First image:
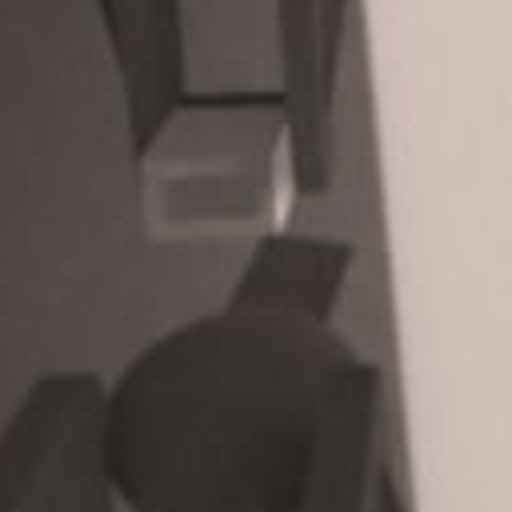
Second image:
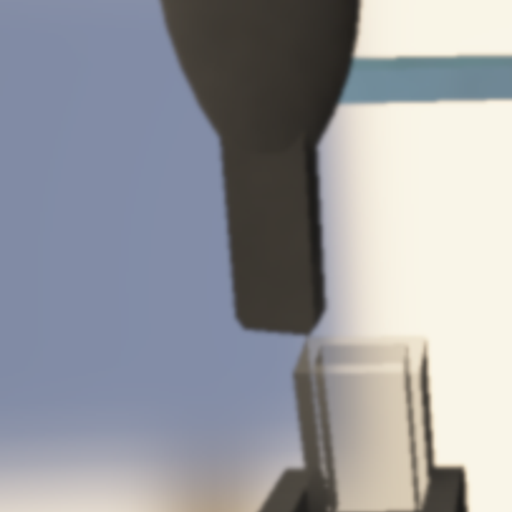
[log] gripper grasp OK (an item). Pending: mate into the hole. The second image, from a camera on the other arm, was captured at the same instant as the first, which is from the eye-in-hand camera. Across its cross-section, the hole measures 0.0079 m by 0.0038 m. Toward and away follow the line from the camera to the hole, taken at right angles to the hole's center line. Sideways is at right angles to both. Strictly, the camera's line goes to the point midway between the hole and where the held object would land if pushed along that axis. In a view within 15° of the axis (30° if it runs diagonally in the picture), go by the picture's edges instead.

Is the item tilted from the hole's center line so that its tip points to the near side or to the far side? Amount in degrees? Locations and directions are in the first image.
2 degrees to the near side
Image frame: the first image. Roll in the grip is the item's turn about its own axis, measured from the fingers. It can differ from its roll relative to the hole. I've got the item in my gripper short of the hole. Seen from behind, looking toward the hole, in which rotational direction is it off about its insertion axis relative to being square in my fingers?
Clockwise
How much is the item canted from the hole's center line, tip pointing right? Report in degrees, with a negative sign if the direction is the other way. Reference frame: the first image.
2
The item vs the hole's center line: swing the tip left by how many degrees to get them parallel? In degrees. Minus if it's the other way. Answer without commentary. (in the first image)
2
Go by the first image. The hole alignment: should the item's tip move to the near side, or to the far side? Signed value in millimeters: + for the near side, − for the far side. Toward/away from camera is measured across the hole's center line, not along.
1
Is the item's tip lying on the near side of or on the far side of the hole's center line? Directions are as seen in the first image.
far side
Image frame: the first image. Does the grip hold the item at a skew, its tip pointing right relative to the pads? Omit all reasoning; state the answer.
yes
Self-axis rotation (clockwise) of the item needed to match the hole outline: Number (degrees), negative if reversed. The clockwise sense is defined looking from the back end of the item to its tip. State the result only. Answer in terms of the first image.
-9
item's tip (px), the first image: [309, 254]
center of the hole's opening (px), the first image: [209, 198]
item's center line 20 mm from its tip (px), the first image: [272, 342]
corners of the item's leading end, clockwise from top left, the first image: [274, 234], [348, 243], [344, 275], [271, 266]
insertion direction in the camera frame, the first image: [0.00, -0.20, 0.98]
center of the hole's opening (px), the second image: [361, 354]
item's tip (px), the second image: [282, 326]
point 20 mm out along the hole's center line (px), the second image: [341, 138]
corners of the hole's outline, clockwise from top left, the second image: [320, 344], [408, 343], [403, 363], [313, 364]
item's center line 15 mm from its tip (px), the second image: [271, 172]
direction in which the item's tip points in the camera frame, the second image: [-0.04, 0.91, 0.41]
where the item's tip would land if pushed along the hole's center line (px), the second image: [282, 329]
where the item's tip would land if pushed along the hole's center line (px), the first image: [309, 253]
